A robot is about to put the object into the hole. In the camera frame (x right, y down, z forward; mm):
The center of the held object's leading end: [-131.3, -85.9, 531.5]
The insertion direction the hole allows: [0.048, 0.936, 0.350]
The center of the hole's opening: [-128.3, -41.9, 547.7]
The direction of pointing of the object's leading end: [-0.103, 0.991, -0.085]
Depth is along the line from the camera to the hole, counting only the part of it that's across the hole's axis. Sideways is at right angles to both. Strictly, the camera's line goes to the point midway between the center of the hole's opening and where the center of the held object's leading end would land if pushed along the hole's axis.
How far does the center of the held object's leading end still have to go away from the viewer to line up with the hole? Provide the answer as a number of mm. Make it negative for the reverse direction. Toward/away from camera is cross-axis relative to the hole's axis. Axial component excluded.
-0.4

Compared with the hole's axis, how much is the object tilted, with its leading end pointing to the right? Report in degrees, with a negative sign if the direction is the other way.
-14

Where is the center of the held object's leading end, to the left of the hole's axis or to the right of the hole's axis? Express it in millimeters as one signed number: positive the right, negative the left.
-0.7

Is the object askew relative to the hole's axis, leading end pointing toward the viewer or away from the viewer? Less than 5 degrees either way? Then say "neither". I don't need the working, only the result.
toward
